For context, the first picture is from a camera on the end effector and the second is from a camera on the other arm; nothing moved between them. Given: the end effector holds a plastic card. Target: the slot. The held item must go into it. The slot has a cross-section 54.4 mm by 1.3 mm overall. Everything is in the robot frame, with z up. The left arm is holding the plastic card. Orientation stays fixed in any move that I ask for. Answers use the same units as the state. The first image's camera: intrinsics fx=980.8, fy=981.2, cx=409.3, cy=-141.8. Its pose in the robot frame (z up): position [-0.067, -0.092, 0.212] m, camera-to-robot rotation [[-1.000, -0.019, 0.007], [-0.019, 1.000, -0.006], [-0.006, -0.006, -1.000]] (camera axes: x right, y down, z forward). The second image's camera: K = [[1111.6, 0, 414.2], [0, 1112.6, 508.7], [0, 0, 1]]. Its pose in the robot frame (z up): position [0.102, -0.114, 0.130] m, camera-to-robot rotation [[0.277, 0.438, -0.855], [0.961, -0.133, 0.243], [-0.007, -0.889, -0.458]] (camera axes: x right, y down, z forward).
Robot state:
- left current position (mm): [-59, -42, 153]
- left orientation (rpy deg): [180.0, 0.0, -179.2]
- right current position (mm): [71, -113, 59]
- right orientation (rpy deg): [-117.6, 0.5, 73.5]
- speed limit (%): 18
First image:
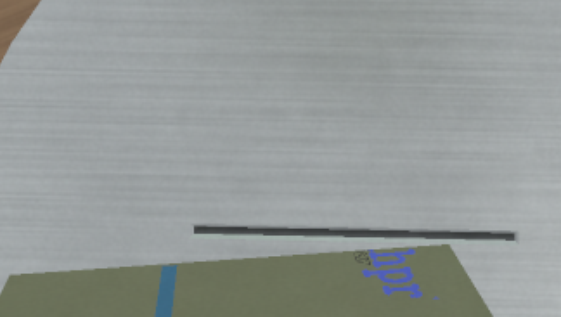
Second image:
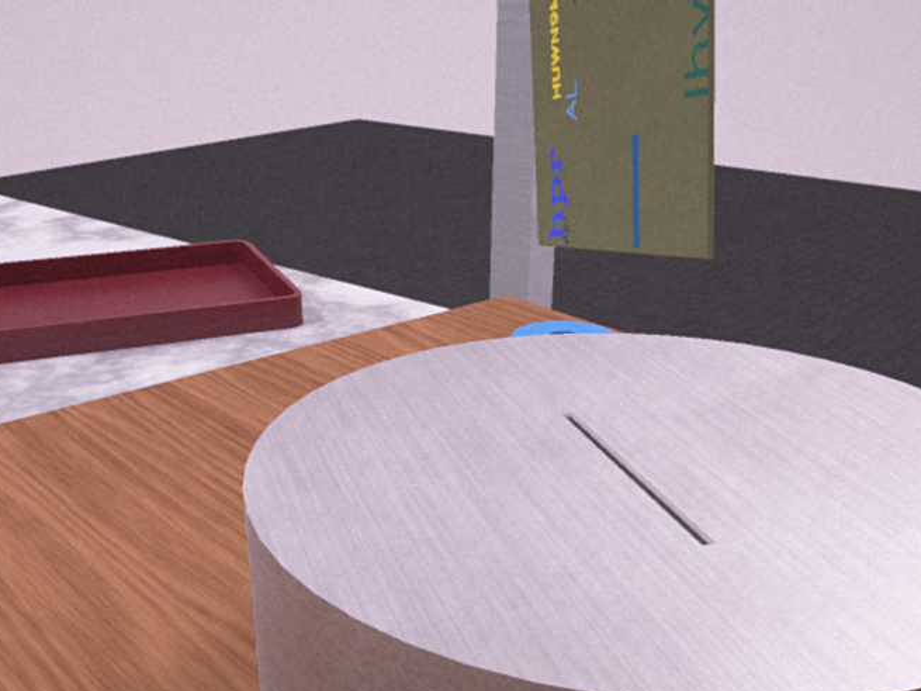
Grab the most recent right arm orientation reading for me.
[-117.6, 0.5, 73.5]
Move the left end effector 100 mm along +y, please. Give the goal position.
[-59, 58, 153]
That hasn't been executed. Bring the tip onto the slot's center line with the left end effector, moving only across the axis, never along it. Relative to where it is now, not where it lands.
[-12, 12, 0]
